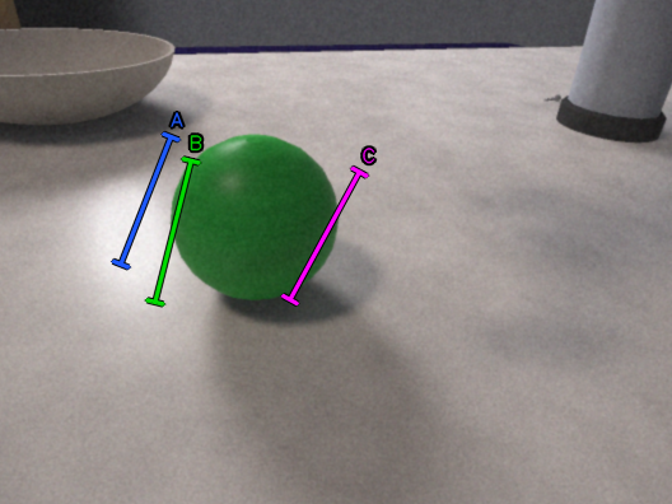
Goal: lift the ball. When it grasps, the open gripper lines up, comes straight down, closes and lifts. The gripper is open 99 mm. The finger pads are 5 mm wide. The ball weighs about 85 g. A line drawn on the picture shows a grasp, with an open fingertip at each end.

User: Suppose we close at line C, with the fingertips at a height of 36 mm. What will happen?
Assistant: A finger catches its edge, and pushes it aside.
